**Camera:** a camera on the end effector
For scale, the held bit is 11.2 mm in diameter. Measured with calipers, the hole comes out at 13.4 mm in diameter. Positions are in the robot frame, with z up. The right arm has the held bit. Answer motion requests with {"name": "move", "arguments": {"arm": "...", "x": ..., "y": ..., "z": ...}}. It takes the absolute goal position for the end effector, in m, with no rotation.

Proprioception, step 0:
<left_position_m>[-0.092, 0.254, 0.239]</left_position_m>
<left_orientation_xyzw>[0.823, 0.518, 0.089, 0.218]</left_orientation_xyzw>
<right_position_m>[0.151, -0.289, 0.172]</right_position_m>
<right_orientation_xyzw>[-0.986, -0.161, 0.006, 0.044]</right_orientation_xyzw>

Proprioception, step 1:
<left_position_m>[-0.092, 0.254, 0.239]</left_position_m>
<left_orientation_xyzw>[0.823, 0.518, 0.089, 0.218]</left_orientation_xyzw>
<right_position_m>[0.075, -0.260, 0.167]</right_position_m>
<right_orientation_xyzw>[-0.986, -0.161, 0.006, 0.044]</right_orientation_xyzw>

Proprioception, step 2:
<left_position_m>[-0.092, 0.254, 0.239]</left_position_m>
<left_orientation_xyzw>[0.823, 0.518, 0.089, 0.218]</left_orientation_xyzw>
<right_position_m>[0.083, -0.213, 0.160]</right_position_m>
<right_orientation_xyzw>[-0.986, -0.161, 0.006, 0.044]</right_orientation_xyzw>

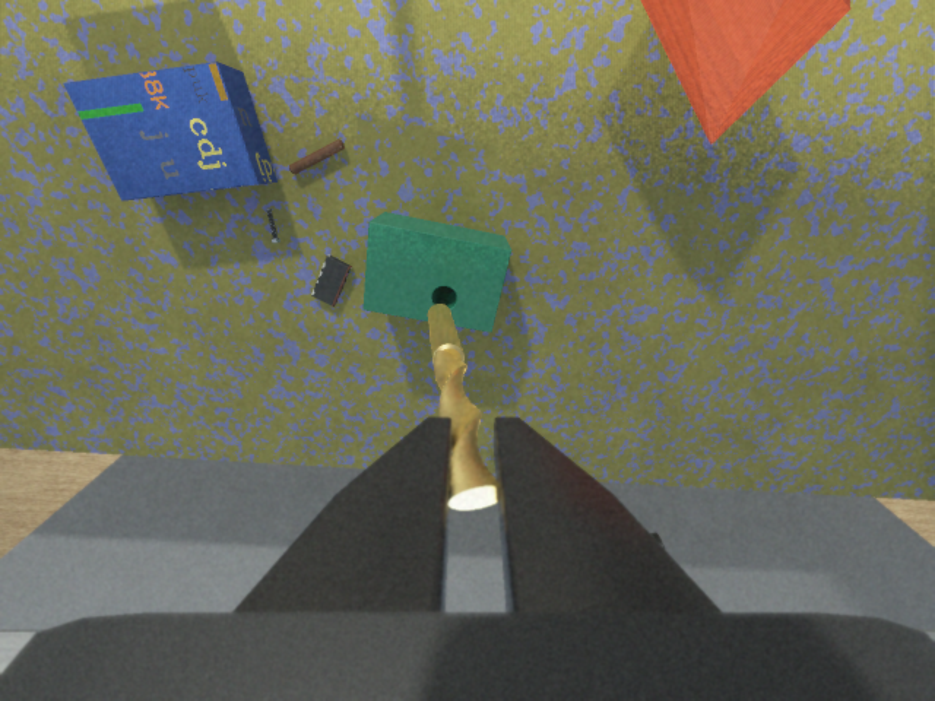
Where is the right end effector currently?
[0.083, -0.213, 0.160]
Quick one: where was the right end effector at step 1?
[0.075, -0.260, 0.167]
